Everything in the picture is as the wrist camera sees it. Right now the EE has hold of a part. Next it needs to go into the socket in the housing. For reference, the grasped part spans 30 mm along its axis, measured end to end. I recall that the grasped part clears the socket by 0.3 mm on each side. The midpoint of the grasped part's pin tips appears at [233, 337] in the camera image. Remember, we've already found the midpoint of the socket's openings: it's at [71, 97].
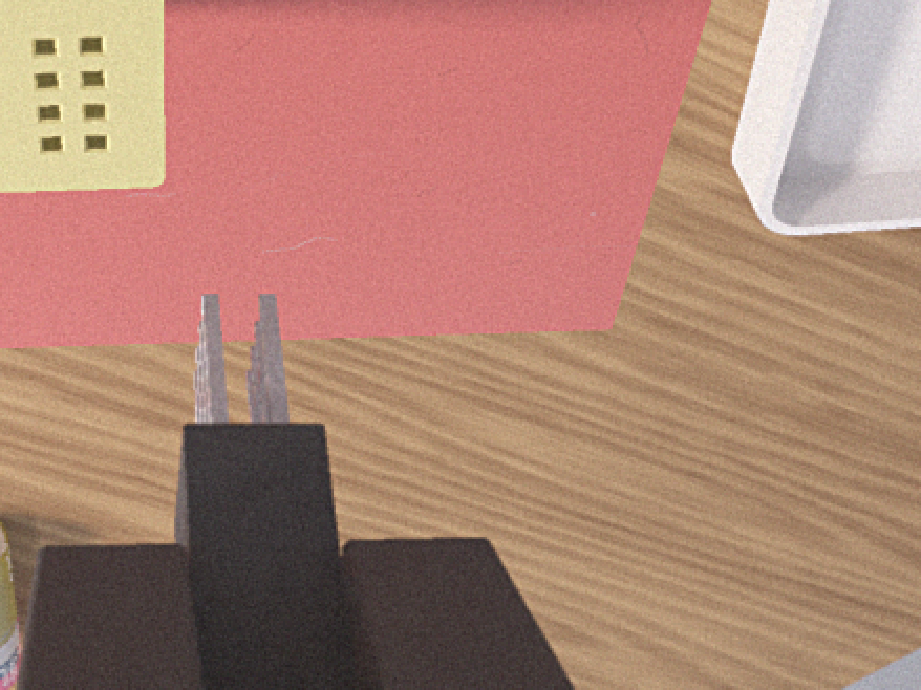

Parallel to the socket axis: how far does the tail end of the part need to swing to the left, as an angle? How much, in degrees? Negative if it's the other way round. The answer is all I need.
-1.2
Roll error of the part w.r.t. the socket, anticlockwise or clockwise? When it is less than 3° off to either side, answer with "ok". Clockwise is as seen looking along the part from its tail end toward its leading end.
ok
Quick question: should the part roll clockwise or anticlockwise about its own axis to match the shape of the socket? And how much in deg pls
Anticlockwise, 1.2°
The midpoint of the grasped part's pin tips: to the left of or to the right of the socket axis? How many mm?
Right, 10 mm
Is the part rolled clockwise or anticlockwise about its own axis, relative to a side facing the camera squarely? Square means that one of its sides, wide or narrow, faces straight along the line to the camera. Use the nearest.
Clockwise
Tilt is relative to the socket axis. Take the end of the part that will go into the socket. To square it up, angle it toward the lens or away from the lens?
Away from the lens
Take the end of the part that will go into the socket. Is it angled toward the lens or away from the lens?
Toward the lens
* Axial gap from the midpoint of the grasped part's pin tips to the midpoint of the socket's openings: 22 mm
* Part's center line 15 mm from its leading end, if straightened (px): [259, 565]
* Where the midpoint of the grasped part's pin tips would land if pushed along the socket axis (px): [204, 97]
